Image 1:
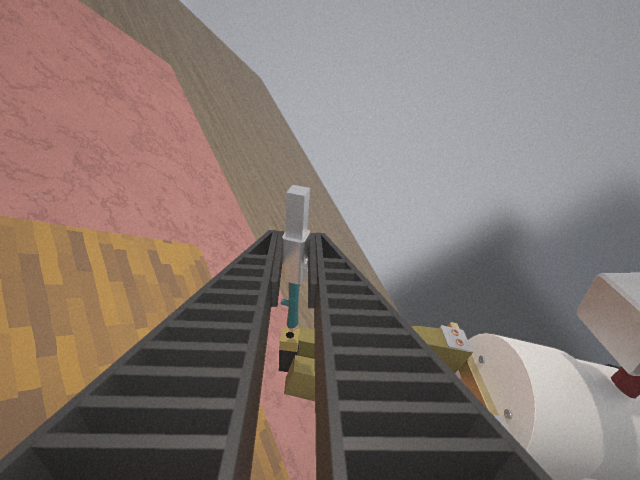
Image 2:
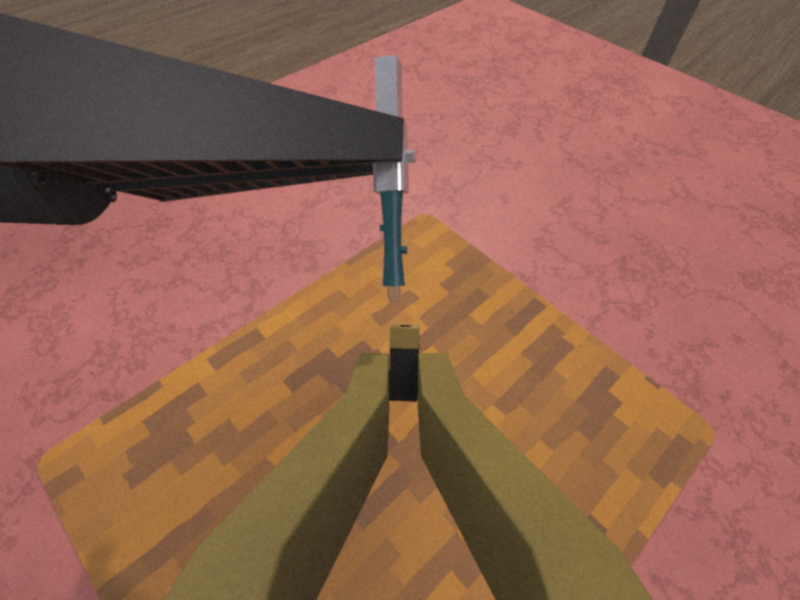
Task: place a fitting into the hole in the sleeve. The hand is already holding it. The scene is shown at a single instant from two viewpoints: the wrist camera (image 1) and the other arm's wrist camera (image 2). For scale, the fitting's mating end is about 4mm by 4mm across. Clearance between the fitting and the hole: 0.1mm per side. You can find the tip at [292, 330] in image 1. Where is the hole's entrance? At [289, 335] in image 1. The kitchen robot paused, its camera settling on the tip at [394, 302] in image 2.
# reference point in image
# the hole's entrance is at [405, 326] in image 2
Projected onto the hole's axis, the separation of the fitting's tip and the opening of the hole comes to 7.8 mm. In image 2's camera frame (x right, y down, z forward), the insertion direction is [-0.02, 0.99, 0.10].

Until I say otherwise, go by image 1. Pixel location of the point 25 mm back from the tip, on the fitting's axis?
[293, 292]
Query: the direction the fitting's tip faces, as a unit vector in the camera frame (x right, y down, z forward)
[-0.08, 0.82, 0.56]
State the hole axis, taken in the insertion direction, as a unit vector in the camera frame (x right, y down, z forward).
[-0.08, 0.84, 0.53]
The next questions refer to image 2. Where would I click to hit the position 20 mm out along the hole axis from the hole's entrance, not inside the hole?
[406, 264]
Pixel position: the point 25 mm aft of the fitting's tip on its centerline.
[392, 224]
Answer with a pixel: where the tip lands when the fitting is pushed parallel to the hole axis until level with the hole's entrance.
[393, 326]
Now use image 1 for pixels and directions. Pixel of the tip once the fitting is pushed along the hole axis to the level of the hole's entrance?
[291, 341]
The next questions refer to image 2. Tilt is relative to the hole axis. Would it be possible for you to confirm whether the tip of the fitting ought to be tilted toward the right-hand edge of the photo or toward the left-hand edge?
It ought to be tilted toward the left-hand edge.
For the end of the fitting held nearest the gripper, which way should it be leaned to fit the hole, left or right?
right
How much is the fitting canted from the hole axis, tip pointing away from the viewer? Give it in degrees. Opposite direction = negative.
0
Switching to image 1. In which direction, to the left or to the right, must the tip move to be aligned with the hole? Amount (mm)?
1.0 mm left
